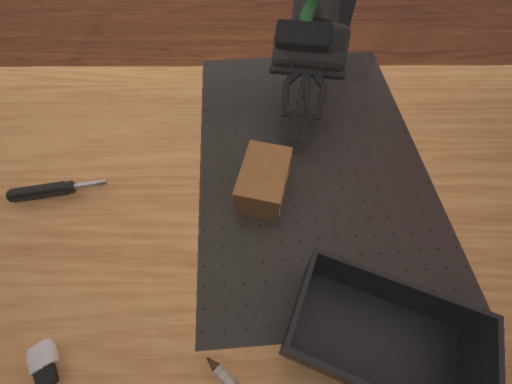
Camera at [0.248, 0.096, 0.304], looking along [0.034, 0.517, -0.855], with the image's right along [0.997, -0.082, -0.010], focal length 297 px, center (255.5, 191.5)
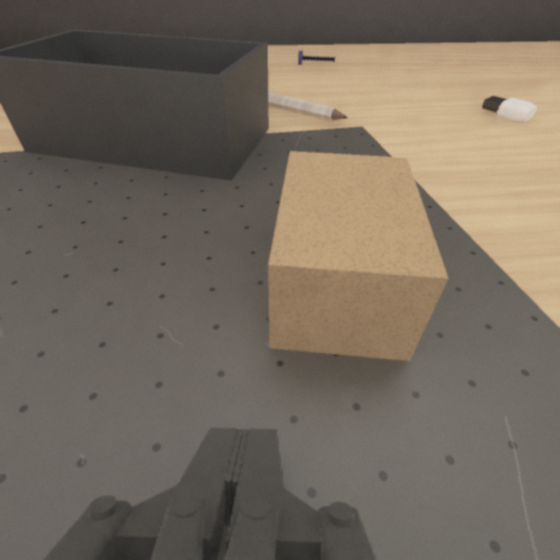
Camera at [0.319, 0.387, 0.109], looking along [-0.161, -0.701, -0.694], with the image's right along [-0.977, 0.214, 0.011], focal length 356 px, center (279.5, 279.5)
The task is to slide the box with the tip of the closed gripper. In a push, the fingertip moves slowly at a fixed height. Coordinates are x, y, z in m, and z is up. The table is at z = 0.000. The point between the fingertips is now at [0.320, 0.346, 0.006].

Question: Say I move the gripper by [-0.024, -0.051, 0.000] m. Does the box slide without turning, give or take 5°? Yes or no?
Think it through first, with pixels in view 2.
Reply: The push goes from [243, 447] to [285, 302].
In view 2, it goes mostly up.
The center of mass is at [343, 245]. Projected to the push's height, it's at [339, 272].
The push's line passes left of the center of mass.
Pushing up, left of the center of mass, turns it clockwise.
Answer: No

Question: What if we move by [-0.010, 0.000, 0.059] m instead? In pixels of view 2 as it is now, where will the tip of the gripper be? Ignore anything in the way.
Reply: [282, 297]

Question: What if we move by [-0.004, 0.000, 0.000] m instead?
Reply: [255, 444]
